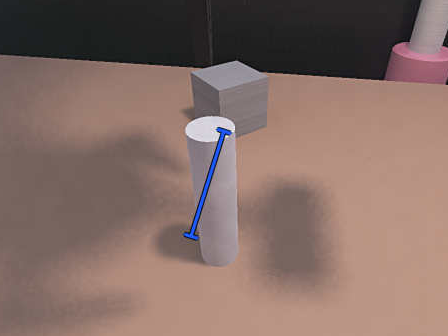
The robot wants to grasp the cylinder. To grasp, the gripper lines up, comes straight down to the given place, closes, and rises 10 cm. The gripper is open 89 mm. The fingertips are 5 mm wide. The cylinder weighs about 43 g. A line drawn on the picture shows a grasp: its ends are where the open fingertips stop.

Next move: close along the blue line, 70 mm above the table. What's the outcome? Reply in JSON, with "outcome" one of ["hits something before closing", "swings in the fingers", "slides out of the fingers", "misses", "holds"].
{"outcome": "holds"}
